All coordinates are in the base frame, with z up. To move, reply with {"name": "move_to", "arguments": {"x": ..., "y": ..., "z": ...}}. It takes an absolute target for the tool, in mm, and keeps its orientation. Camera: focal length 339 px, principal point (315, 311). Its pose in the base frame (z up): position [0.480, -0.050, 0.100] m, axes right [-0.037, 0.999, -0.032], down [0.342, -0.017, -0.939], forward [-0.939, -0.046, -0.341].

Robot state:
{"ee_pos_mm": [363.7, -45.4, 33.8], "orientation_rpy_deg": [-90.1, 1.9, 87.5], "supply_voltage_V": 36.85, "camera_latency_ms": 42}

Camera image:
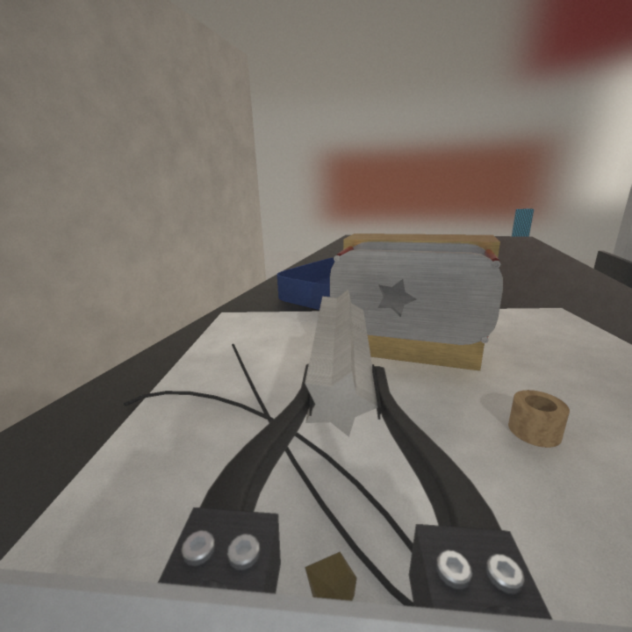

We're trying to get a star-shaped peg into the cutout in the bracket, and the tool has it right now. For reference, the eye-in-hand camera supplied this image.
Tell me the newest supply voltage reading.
36.85 V
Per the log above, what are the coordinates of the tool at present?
[363.7, -45.4, 33.8]
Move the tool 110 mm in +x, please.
{"name": "move_to", "arguments": {"x": 473.7, "y": -45.4, "z": 33.8}}
